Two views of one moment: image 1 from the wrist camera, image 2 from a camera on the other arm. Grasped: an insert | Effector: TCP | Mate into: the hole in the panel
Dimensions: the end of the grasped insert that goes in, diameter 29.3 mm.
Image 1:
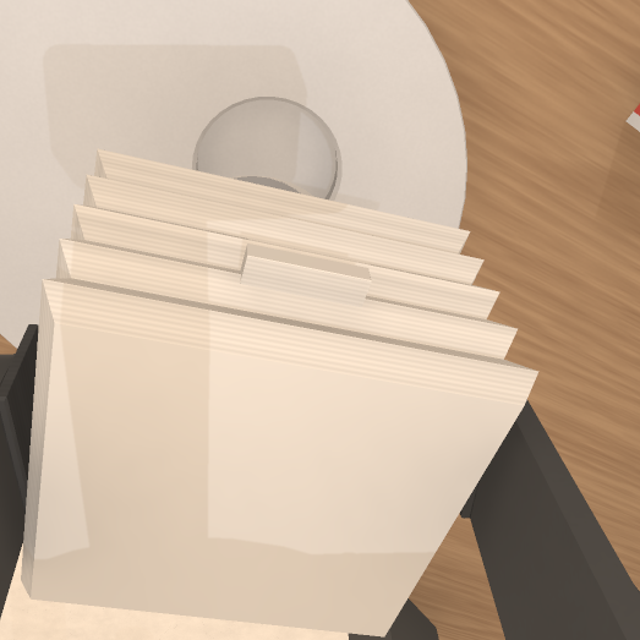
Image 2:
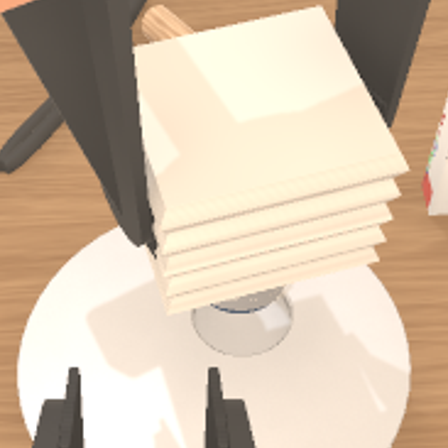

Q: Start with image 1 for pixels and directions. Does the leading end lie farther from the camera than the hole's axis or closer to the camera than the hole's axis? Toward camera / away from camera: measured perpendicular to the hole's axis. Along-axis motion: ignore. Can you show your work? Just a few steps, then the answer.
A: Image 1: leading end at (252, 238), hole at (267, 172)
Image 2: leading end at (239, 275), hole at (242, 312)
Let g be the gap along the axis, d the offset away from image 1's camera, and s the offset to the right in image 1
s ≈ -3.7 mm
In image 1 it looks 13.3 mm out along the axis: 0.37 g + 0.93 d + 0.03 s = 13.3
In image 2 it looks 11.3 mm out along the axis: 0.56 g - 0.69 d + 0.45 s = 11.3
Solving: g = 27.5 mm, d = 3.5 mm
=> farther
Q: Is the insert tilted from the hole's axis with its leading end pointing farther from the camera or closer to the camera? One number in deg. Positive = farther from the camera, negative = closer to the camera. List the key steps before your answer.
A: If it were straight, the insert would be seen about 27° from end-on
It's seen about 30° from end-on
Its back end leans 30 - 27 = 3° farther from the camera, so its leading end points closer to the camera
=> -3
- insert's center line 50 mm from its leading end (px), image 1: (252, 401)
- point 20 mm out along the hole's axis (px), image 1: (269, 207)
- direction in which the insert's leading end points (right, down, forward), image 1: [-0.04, -0.60, 0.80]
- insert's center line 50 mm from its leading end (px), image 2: (245, 163)
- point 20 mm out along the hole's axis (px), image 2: (242, 277)
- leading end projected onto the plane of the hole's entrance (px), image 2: (238, 324)
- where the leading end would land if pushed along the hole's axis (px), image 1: (252, 186)
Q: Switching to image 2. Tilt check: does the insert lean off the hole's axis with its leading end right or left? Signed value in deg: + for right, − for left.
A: -1
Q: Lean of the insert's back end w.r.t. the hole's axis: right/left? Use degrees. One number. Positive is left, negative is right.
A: -1
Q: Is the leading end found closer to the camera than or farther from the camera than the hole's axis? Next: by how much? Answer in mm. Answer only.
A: closer, 4.9 mm
